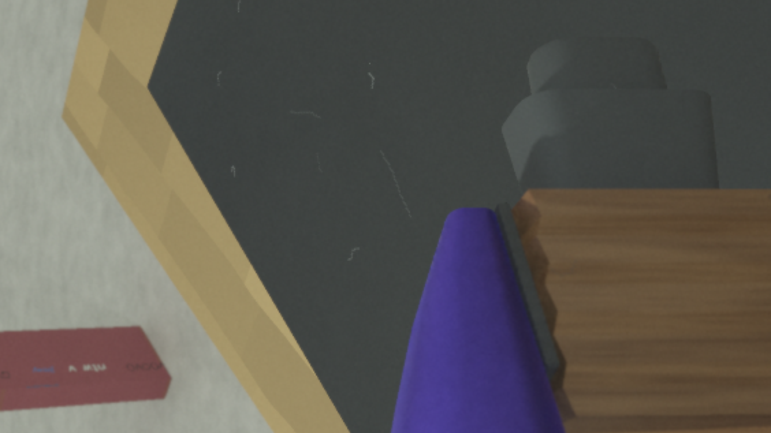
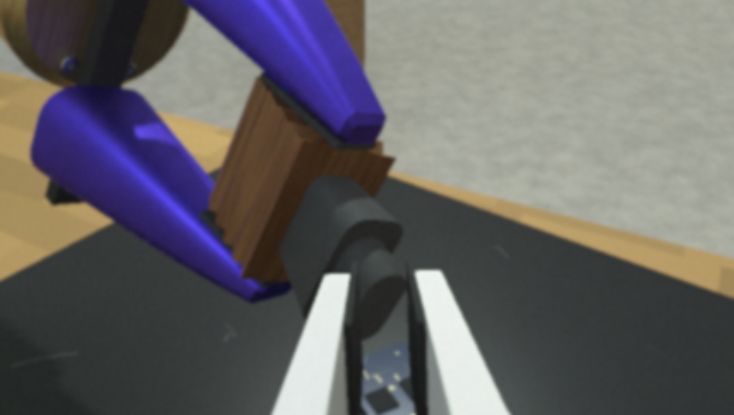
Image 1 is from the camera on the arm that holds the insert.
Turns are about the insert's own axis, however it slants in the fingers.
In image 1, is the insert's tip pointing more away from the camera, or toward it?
Away

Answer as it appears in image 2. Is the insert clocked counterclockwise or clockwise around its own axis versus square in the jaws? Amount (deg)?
Counterclockwise, 1.8°
